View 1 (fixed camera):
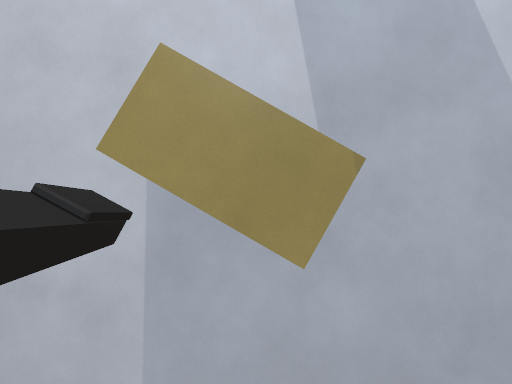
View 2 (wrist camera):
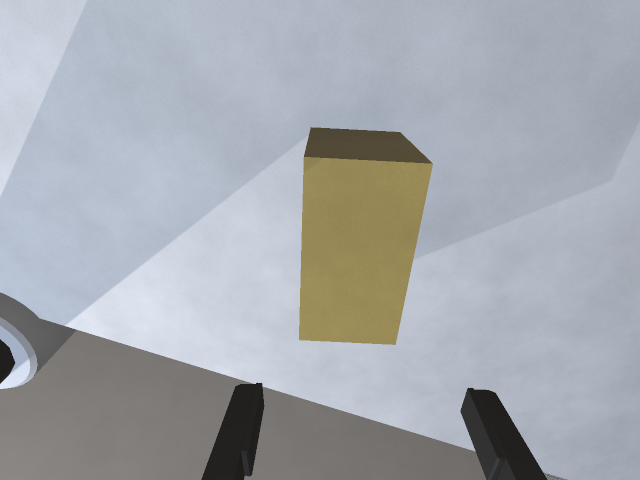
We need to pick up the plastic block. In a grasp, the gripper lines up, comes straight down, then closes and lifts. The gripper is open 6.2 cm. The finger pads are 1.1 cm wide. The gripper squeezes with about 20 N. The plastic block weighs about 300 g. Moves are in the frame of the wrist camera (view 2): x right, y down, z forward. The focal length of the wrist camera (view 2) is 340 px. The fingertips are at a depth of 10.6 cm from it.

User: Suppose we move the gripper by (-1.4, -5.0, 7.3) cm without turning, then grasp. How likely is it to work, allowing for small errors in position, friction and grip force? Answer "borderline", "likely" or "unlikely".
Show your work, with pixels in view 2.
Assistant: Open fingertips: (260, 236) and (378, 238)
Their height above the table: 4.1 cm
Way in: a finger hits the plastic block at (390, 255).
Answer: unlikely

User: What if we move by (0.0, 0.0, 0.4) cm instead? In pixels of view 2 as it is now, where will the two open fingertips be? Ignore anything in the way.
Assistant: (265, 387) and (457, 392)

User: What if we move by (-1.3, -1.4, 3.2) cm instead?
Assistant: (244, 324) and (397, 328)

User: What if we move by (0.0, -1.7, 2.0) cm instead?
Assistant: (272, 323) and (440, 326)

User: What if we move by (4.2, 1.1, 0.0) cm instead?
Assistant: (397, 429) and (597, 434)
